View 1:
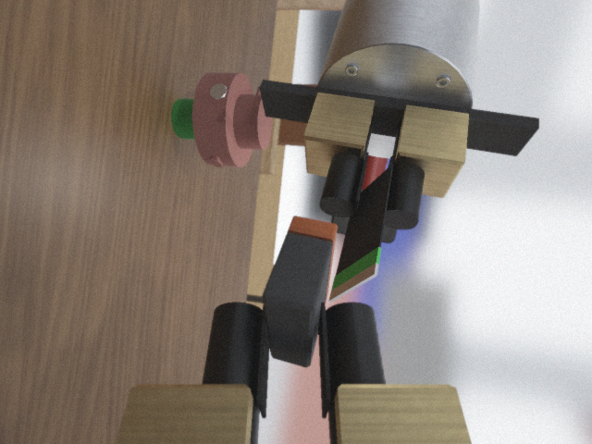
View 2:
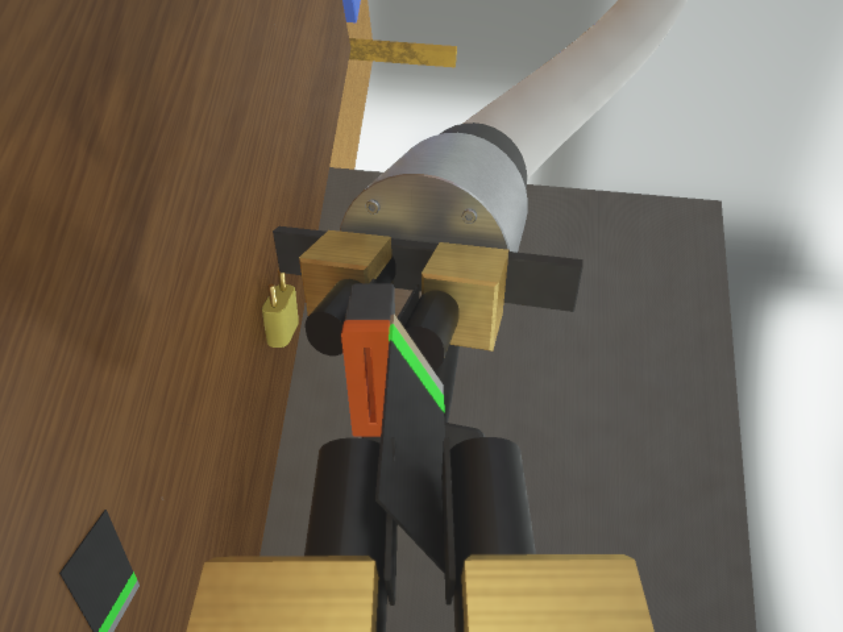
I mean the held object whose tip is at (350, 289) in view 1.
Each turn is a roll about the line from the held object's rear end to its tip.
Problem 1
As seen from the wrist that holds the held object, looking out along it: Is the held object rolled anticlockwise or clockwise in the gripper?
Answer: anticlockwise
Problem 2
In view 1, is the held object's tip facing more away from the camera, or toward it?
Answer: toward
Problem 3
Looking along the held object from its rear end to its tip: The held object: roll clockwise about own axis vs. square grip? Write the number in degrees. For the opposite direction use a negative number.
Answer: -29
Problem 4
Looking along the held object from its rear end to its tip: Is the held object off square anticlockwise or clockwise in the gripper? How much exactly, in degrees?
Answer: anticlockwise, 29 deg
